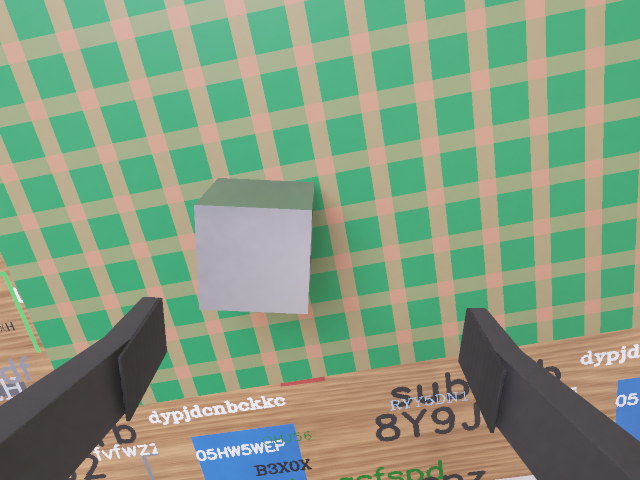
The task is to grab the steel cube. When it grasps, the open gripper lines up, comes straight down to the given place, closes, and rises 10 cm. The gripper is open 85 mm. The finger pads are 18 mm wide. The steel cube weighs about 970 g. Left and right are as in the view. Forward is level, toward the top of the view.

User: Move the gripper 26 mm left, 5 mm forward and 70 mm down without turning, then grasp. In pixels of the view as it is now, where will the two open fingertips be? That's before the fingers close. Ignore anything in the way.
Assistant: [153, 227] and [355, 234]

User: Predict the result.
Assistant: The fingers miss it, and close on air.

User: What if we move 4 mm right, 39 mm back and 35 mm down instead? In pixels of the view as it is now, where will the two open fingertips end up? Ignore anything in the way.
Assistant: [214, 367] and [435, 374]
